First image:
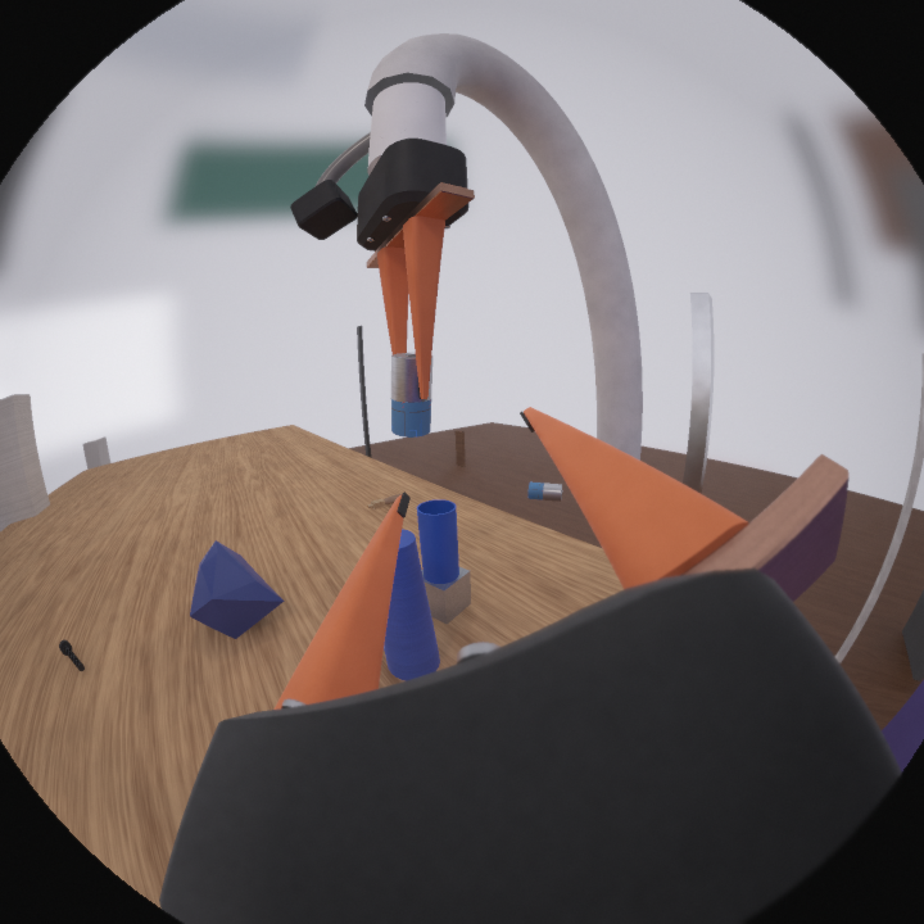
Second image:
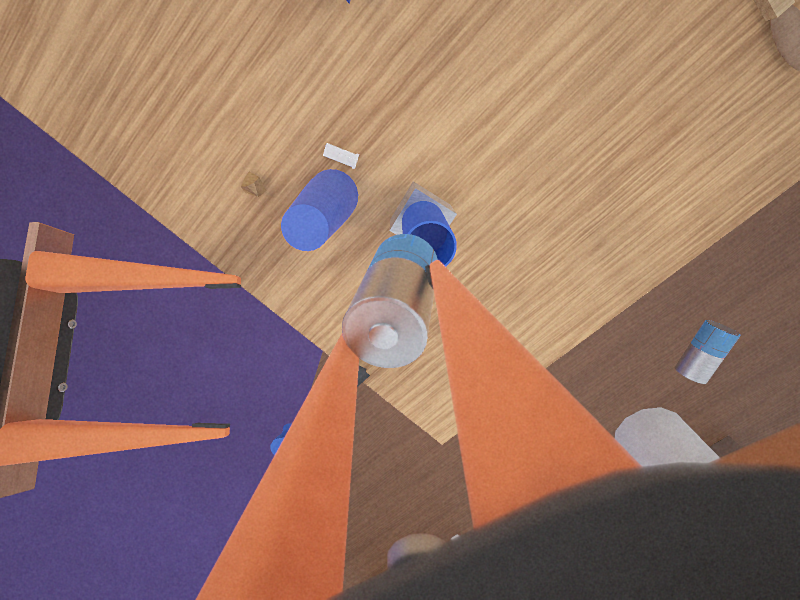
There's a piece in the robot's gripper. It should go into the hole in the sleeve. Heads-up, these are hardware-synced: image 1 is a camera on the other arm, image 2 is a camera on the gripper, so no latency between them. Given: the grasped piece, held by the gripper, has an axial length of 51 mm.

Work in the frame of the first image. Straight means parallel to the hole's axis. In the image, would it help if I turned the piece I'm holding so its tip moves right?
Yes
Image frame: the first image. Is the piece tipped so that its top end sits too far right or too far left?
right
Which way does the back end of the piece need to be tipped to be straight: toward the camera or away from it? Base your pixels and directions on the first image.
The back end needs to be tipped away from the camera.
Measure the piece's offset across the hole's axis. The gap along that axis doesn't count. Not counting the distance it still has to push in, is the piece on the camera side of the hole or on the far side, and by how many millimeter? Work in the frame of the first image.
On the camera side, 12.3 mm.
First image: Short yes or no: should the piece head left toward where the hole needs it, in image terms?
No
